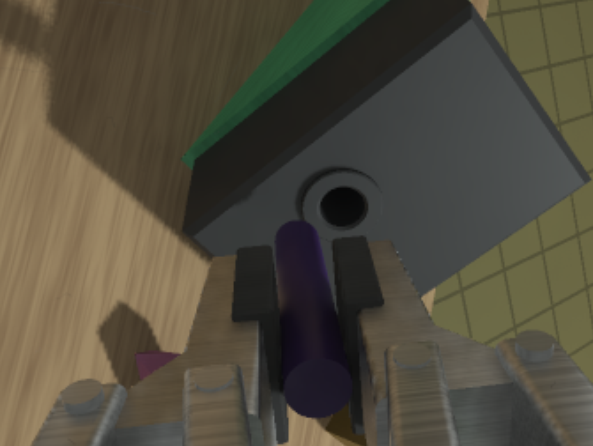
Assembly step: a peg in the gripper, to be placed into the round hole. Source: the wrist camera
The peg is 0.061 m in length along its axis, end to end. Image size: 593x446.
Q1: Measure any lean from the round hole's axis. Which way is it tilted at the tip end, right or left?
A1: left

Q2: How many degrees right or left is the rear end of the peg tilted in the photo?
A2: 2° right.

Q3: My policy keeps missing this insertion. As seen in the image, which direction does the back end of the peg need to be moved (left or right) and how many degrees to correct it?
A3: Left, 2 degrees

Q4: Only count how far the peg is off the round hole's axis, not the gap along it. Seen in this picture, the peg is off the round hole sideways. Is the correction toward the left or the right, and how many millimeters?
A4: Toward the right, 11.3 mm

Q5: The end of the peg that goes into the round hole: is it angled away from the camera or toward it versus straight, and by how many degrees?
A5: Away from the camera, 11°

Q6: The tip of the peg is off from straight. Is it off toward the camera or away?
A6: away

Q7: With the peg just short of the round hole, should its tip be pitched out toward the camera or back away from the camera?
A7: Out toward the camera
